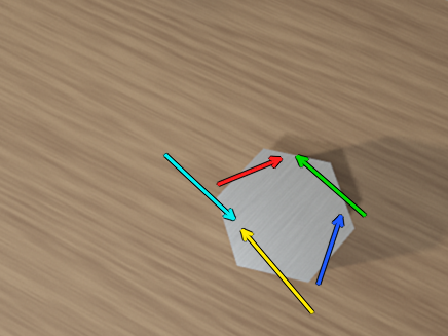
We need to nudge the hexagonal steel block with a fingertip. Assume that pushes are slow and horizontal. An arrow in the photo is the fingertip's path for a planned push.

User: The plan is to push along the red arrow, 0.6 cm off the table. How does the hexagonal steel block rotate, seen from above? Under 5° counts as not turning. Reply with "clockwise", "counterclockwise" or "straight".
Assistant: clockwise

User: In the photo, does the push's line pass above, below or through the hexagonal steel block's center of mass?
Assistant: Above it

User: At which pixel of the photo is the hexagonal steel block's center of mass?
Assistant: (280, 217)
